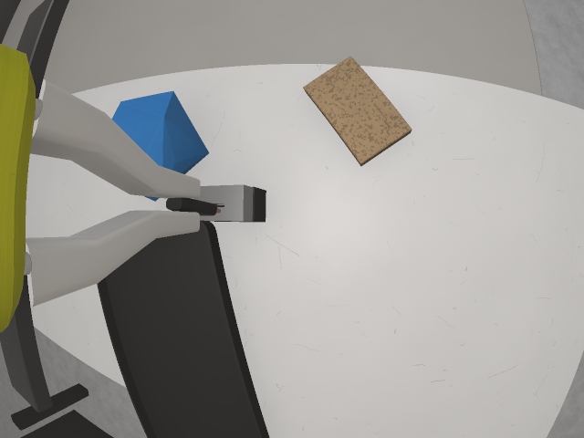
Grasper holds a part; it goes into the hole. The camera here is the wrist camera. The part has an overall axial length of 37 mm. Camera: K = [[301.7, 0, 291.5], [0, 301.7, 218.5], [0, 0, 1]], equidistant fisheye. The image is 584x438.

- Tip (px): (214, 211)
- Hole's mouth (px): (217, 205)
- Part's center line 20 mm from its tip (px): (194, 207)
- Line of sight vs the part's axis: 32 degrees
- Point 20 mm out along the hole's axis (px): (199, 203)
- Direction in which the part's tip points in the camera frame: [0.29, 0.07, 0.95]
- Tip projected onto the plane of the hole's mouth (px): (216, 211)
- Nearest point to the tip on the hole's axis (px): (216, 205)
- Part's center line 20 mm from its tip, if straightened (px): (195, 209)
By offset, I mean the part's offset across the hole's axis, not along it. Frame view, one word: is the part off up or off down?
down
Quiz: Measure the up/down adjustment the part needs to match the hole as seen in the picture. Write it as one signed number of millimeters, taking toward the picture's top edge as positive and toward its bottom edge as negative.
+3 mm
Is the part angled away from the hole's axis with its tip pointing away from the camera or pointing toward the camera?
Toward
